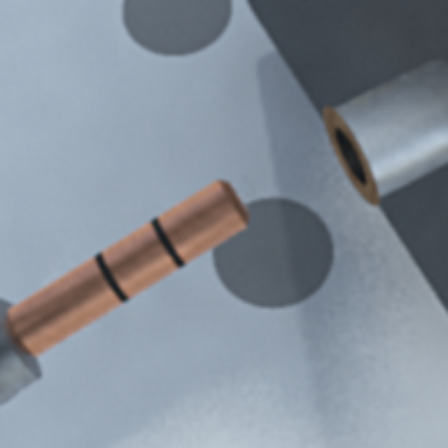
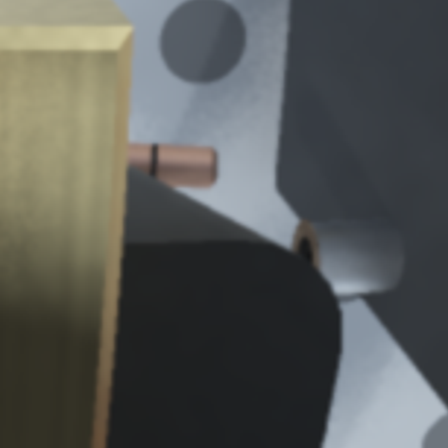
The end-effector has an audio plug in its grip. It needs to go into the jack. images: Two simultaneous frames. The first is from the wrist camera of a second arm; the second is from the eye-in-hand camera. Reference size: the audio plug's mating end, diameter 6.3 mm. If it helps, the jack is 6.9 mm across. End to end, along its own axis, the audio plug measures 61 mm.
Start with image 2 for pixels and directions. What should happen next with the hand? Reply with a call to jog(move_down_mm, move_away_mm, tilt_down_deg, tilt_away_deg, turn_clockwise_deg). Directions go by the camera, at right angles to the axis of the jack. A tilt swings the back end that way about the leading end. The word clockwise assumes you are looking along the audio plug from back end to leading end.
jog(13.9, -10.4, 5, -11, 0)
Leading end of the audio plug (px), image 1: [239, 198]
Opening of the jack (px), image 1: [350, 156]
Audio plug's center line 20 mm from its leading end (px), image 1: [90, 290]
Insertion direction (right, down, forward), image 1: [0.89, -0.43, 0.17]
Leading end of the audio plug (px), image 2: [217, 167]
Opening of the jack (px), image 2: [305, 260]
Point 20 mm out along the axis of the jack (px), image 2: [166, 267]
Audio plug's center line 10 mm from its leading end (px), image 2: [150, 164]
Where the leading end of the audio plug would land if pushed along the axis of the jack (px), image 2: [278, 165]
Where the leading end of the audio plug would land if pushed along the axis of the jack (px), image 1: [314, 161]

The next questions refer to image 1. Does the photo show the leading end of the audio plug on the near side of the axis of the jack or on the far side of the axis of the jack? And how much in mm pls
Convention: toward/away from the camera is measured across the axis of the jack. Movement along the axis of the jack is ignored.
17.3 mm to the far side

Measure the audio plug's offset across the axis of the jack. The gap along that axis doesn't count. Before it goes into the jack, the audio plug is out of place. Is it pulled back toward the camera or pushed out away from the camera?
Pushed out
